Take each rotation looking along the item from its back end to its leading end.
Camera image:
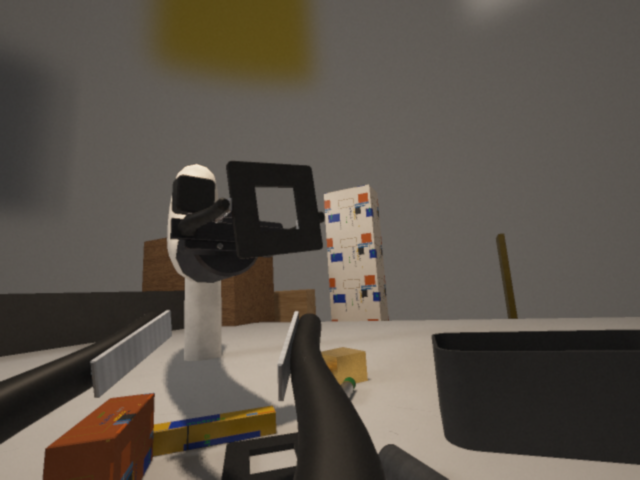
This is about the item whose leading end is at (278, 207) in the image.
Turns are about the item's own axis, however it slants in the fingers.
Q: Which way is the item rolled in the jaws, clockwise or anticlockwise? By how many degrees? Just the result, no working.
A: clockwise, 8.0°

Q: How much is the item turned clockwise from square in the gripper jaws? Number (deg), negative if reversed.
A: 8.0
